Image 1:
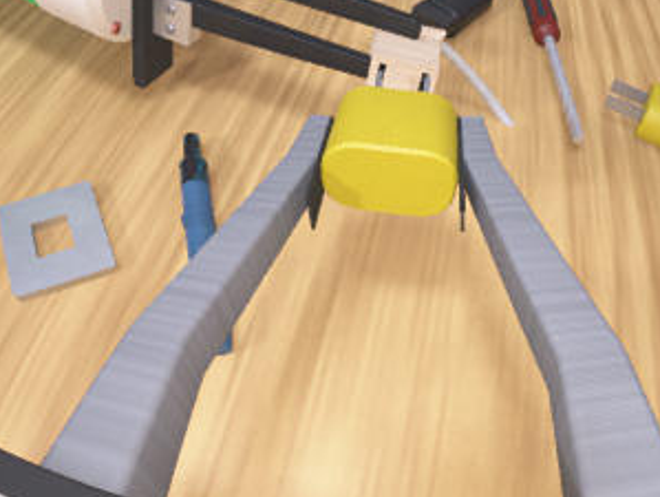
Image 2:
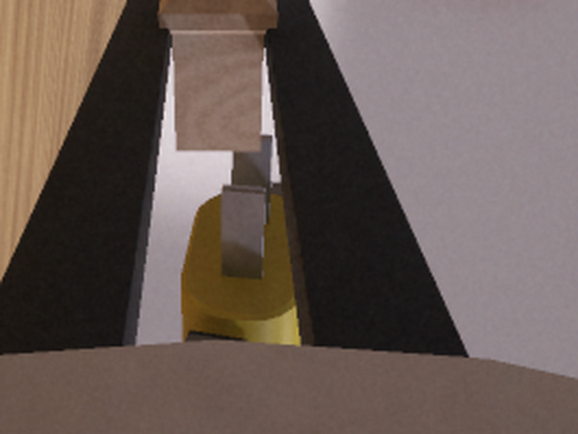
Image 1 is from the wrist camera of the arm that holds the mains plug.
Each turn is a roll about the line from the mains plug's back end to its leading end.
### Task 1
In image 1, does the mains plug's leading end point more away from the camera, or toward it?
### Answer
Away
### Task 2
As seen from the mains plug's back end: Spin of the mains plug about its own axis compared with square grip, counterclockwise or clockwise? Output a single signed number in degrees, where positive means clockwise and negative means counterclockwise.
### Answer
6
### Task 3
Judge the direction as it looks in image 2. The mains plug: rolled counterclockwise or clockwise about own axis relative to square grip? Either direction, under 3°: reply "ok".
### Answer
Counterclockwise
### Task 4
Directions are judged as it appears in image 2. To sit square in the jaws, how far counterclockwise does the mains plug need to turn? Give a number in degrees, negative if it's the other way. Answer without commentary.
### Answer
-6
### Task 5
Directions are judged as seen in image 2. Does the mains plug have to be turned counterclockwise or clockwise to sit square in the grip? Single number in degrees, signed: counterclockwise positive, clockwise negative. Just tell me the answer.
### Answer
-6
